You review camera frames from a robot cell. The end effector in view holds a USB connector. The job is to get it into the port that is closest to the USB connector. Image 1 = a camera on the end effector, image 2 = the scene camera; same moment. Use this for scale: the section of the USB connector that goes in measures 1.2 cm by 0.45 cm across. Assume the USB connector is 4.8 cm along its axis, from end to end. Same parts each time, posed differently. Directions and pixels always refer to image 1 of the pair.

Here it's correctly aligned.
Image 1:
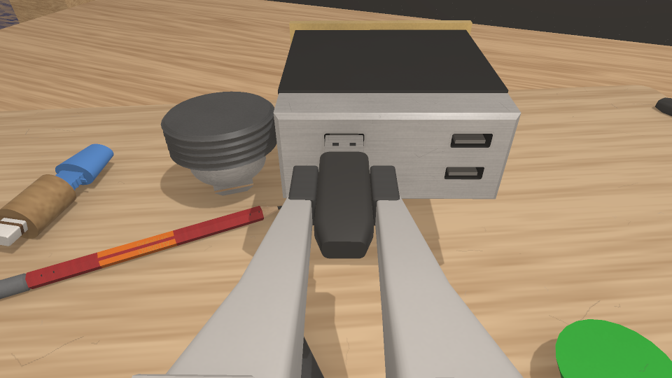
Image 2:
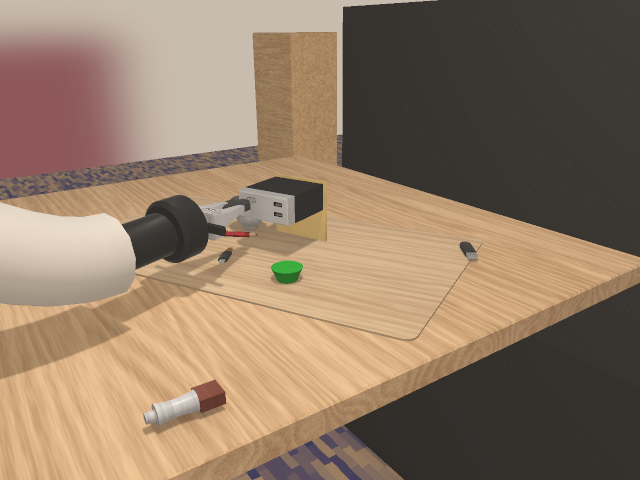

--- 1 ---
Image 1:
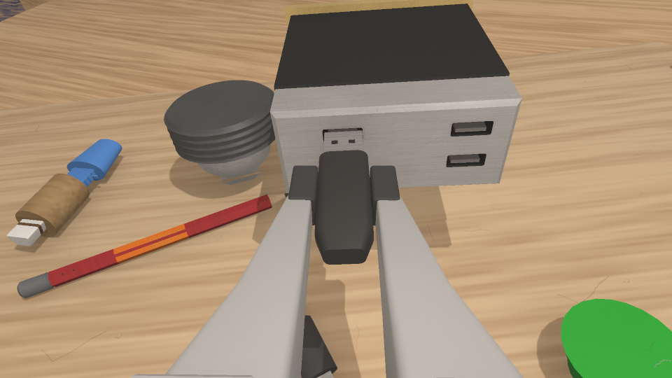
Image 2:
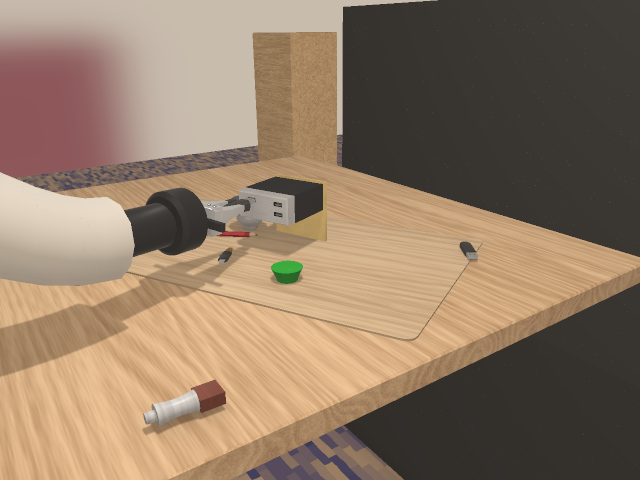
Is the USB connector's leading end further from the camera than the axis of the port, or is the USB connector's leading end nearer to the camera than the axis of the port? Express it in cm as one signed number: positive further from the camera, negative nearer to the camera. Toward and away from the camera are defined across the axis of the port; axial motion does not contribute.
0.01
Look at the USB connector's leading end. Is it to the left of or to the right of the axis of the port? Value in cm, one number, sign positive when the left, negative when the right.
-0.03
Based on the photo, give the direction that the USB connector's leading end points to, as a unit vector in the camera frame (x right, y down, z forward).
[0.01, -0.68, 0.73]
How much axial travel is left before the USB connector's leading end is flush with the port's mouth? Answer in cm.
0.07 cm

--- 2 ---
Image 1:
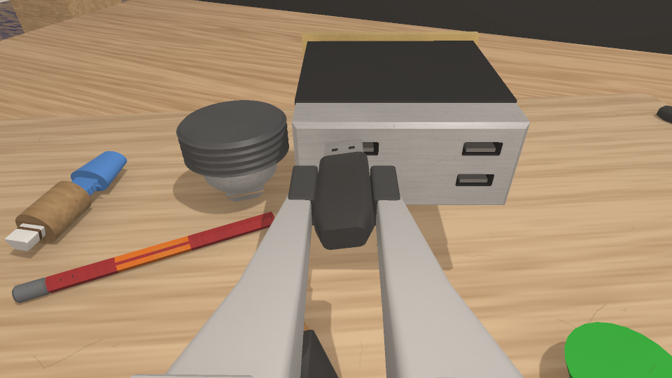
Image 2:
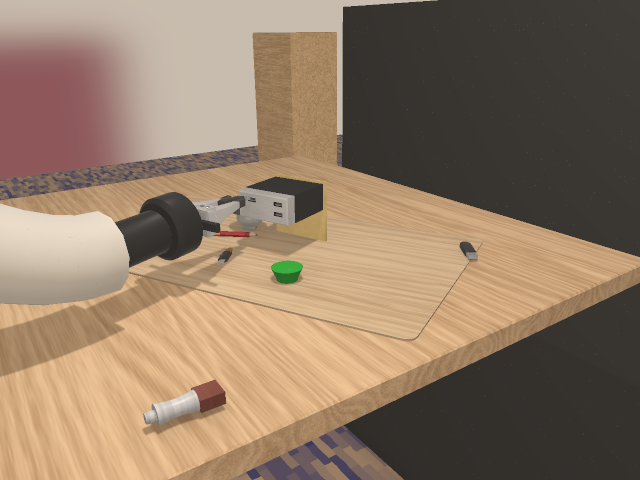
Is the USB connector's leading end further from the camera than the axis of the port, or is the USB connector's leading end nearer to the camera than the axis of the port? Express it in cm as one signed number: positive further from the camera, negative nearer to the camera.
-0.26
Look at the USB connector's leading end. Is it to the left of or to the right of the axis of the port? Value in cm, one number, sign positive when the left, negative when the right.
0.49
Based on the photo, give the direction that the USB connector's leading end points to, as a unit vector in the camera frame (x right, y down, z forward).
[0.02, -0.52, 0.86]
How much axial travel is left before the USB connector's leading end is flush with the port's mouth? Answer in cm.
0.29 cm

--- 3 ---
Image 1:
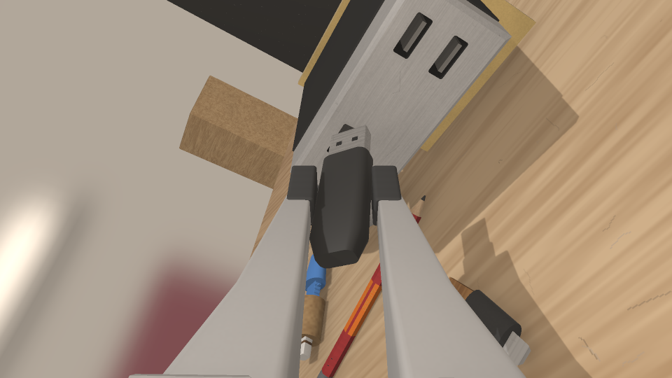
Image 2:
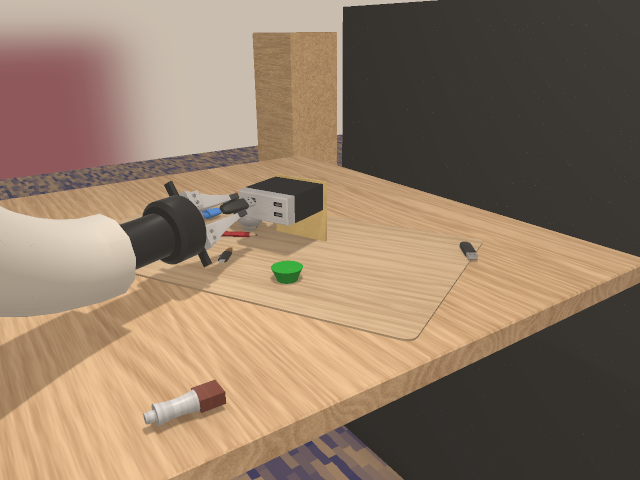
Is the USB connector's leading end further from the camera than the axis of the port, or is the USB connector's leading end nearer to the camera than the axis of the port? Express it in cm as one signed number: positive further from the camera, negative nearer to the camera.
-0.66
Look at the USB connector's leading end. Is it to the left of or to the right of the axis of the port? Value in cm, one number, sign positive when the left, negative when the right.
-0.31
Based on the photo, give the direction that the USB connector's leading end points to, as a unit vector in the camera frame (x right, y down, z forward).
[0.10, -0.71, 0.70]
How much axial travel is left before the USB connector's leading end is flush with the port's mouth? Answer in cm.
0.71 cm

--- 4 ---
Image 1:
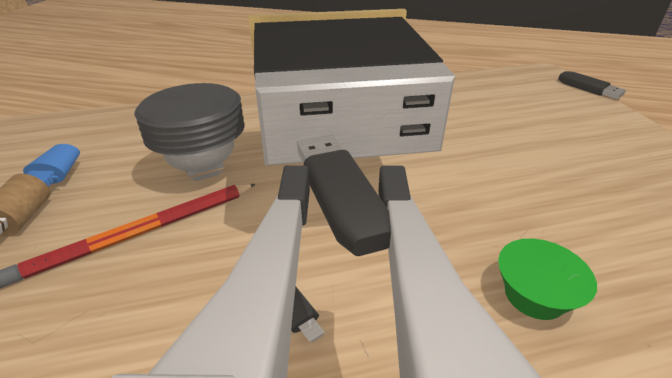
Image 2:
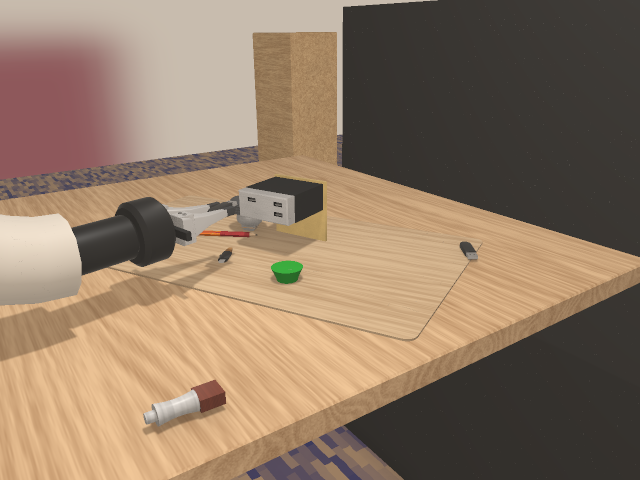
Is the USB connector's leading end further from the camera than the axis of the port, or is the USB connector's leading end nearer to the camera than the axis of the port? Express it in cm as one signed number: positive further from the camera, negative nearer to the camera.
-0.41
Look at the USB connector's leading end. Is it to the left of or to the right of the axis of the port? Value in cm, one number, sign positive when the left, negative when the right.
0.31
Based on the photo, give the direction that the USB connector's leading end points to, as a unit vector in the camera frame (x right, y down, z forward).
[-0.32, -0.58, 0.75]
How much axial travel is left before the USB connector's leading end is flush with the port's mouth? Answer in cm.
3.06 cm

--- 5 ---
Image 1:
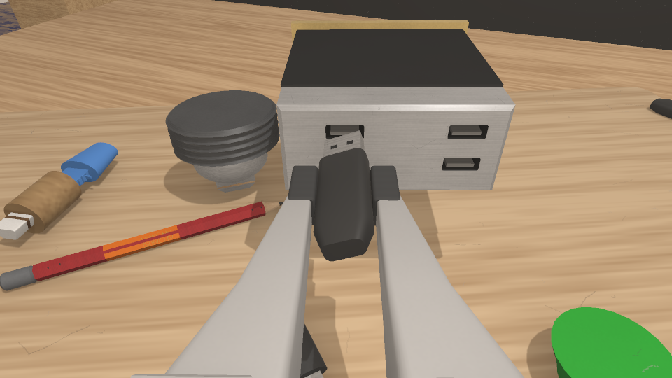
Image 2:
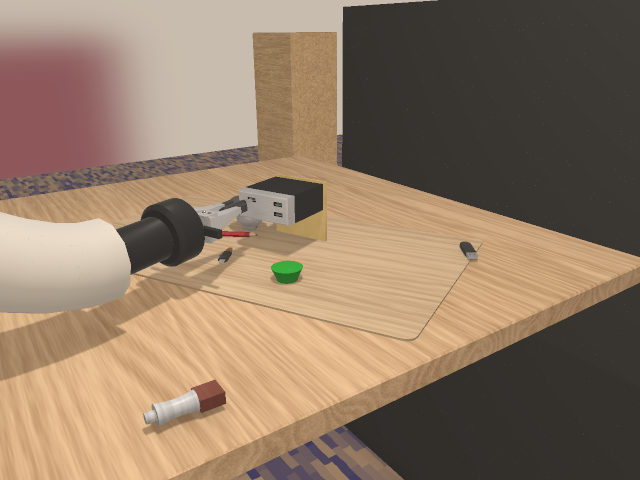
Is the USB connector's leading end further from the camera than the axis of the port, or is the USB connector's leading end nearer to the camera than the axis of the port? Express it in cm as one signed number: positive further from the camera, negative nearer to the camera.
-0.01
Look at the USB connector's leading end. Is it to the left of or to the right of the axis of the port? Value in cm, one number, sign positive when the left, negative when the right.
0.02
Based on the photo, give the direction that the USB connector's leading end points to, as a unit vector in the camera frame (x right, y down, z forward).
[0.02, -0.62, 0.78]
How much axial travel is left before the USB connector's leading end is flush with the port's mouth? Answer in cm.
0.58 cm
